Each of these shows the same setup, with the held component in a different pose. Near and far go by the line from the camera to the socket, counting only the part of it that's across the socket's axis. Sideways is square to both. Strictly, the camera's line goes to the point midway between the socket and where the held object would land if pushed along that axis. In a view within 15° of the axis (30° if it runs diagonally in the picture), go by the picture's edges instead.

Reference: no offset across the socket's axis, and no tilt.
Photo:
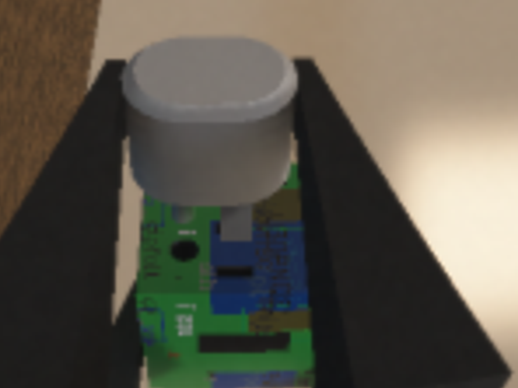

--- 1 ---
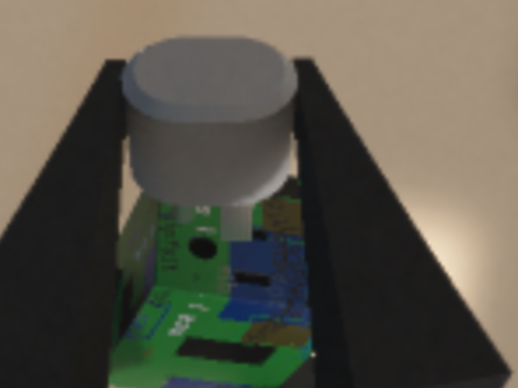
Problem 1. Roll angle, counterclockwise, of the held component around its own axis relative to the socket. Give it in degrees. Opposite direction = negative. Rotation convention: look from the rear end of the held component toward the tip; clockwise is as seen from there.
0
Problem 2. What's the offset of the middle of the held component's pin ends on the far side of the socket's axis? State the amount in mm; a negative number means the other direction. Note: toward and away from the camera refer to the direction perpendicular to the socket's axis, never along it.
1.4
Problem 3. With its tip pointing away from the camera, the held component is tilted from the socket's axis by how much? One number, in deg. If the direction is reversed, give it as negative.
9

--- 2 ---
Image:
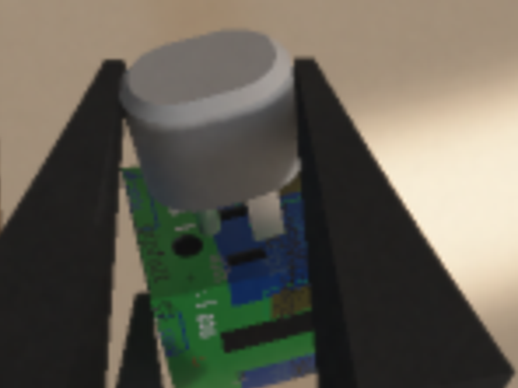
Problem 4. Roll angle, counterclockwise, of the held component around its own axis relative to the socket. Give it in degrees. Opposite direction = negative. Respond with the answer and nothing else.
0
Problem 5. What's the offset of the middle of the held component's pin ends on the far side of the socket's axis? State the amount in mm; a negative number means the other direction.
1.8
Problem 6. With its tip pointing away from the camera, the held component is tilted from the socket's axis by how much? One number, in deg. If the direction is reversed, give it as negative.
-2

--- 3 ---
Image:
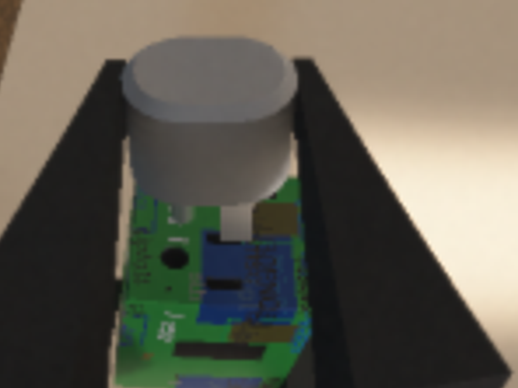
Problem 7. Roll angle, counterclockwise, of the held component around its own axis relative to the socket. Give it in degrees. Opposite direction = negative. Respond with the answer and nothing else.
0
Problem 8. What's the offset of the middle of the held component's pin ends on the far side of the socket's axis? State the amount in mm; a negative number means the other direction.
1.7
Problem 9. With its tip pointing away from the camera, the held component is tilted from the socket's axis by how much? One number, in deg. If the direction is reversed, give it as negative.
0

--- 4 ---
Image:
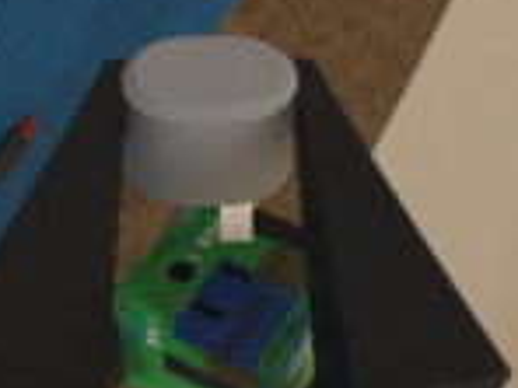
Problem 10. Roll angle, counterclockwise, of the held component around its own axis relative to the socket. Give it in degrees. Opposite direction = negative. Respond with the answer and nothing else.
31
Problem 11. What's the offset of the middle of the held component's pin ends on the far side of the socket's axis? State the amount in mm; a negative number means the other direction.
2.4
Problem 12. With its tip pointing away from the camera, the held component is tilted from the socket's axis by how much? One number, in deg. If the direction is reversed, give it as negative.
2

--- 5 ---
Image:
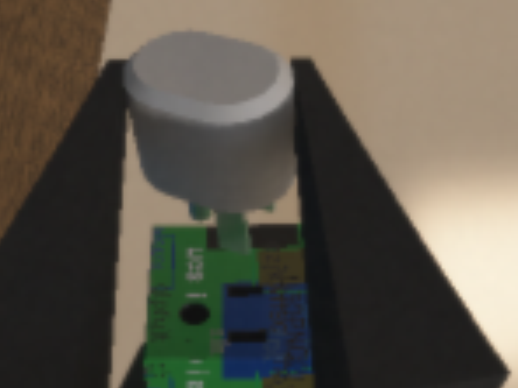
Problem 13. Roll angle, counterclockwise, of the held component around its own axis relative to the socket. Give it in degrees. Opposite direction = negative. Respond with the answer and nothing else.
-27
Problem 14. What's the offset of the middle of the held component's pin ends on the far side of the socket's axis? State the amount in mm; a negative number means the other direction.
12.2
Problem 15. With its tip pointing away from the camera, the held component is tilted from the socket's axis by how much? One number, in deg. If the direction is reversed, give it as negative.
1

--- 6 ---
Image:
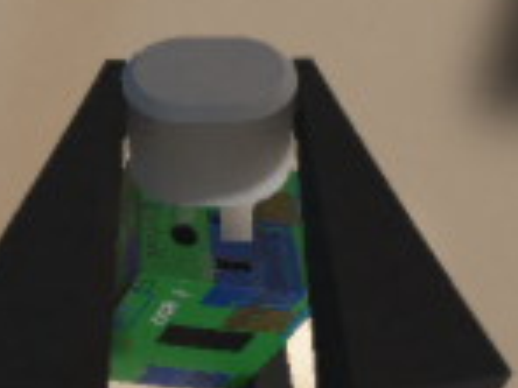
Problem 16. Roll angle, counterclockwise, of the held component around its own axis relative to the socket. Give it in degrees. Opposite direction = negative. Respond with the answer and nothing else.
-4
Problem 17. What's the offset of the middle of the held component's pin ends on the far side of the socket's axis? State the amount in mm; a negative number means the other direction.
-1.3
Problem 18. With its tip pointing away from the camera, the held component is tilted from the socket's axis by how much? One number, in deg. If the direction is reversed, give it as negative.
12

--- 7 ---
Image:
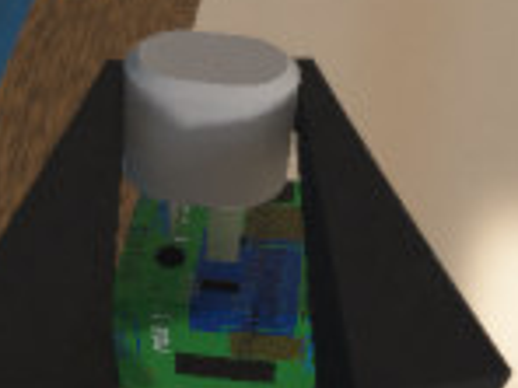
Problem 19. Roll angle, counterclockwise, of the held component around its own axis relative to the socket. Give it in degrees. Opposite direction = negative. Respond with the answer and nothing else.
1
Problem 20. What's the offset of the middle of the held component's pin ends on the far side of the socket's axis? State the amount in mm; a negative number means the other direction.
2.5
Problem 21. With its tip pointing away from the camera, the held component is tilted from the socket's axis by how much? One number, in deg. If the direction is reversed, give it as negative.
-7
